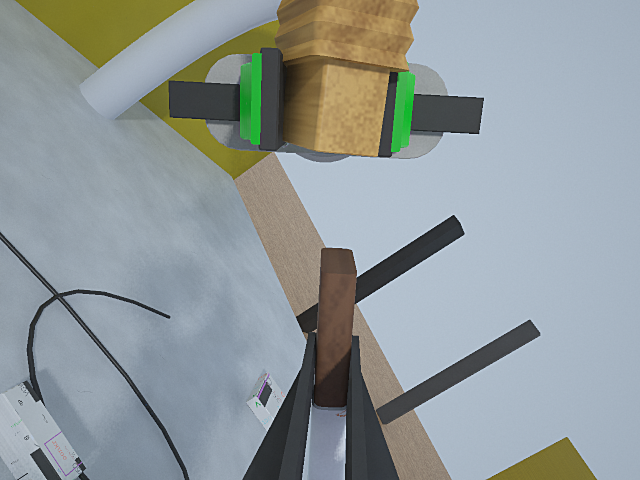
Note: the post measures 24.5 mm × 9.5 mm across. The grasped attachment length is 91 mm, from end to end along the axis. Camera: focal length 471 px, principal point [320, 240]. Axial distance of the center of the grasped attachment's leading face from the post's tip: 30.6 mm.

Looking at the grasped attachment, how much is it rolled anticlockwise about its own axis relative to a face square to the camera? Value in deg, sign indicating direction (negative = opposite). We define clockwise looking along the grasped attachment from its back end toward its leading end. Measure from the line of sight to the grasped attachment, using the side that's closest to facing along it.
21
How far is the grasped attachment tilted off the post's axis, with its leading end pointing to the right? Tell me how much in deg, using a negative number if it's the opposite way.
-4
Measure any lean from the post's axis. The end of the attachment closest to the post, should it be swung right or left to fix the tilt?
It should be swung right.
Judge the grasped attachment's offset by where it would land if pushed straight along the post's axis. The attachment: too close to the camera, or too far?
Too far
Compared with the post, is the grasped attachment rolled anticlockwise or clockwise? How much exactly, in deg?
anticlockwise, 20°
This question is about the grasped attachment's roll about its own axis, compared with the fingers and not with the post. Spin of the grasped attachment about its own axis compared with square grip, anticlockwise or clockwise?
anticlockwise
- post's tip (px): [337, 259]
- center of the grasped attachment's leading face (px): [325, 148]
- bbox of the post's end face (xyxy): [321, 247, 357, 274]
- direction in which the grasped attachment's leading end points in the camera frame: [-0.11, 0.96, 0.25]
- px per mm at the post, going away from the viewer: 1.0
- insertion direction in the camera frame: [-0.05, 0.96, 0.26]
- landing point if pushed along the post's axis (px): [319, 254]
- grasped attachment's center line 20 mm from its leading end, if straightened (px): [329, 70]
